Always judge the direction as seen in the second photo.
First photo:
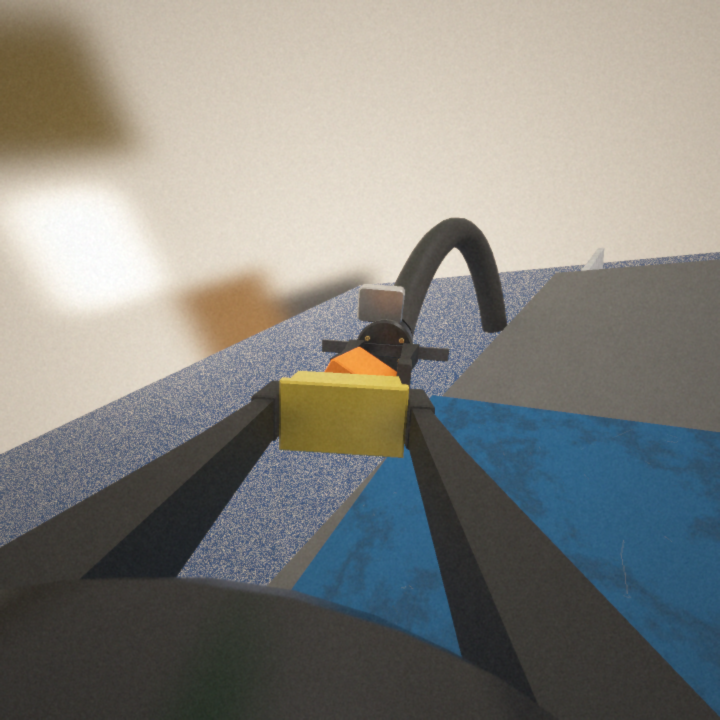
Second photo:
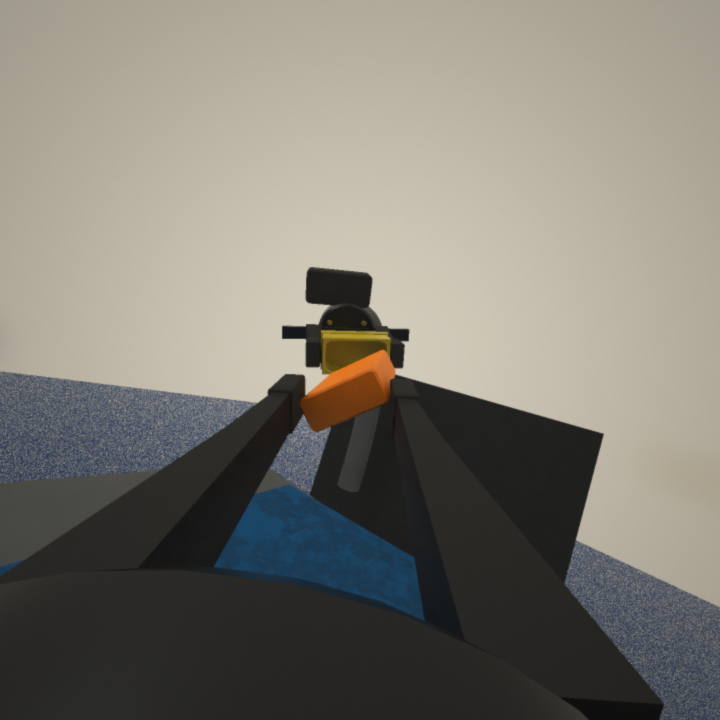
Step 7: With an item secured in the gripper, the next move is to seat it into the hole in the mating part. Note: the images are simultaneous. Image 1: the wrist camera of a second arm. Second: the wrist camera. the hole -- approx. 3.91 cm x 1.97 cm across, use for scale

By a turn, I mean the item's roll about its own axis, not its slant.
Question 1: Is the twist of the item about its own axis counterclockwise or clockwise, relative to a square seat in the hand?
counterclockwise
